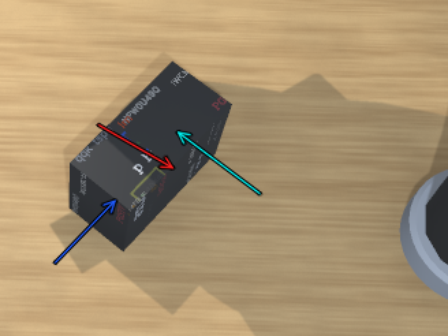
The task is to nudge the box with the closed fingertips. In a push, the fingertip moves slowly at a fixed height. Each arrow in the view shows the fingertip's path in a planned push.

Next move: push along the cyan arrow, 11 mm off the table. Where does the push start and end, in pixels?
From [259, 193] to [178, 132]

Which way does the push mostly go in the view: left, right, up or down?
left

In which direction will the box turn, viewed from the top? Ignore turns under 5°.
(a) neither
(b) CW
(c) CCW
c
